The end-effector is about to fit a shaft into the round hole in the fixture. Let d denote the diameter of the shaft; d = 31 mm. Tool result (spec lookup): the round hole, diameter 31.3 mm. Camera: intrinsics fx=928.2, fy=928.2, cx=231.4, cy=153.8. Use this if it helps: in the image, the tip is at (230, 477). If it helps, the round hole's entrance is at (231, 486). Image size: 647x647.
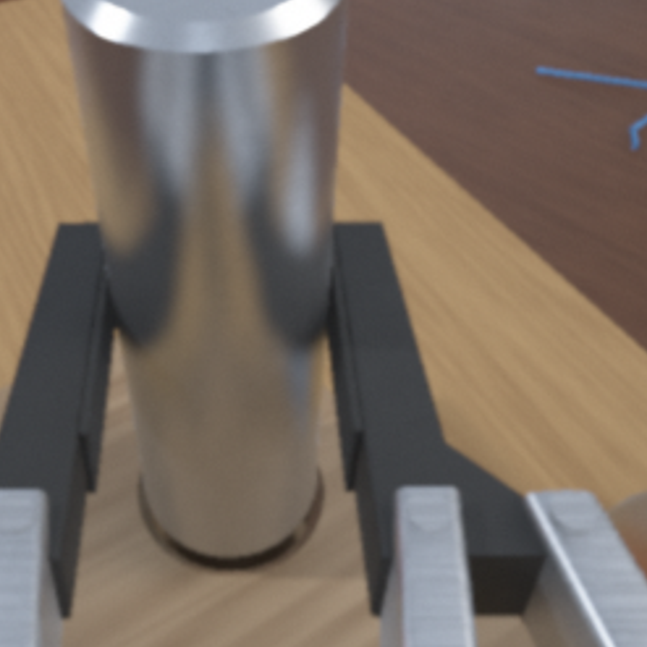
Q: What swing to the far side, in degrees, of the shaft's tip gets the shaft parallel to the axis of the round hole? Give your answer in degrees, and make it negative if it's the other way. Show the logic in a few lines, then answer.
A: Tip at (230, 477)
50 mm back along its center line: (221, 298)
If it were straight, that would be at (232, 280)
The difference has a component of 17.3 px to the near side
At about 4.92 px/mm, that's 17.3 / 4.92 = 3.5 mm
Its top leans asin(3.5 / 50) = 4° that way, so its tip points to the far side
=> -4
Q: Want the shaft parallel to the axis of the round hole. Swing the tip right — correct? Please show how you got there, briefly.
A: Tip at (230, 477)
50 mm back along its center line: (221, 298)
If it were straight, that would be at (232, 280)
The difference has a component of 10.9 px left
At about 6.81 px/mm, that's 10.9 / 6.81 = 1.6 mm
Its top leans asin(1.6 / 50) = 2° that way, so its tip points right
=> No
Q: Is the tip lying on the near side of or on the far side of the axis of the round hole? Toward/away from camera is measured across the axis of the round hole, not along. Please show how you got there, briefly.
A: Tip at (230, 477), round hole at (231, 486)
Gap along the axis ≈ 7.2 mm
Pushed straight in, it lands at (230, 500)
Its miss has a component of 13.8 px to the near side
Scale that way ≈ 4.8 px/mm
Offset = 13.8 / 4.8 = 2.9 mm
=> Near side
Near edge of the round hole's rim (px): (230, 565)
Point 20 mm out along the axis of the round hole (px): (231, 420)
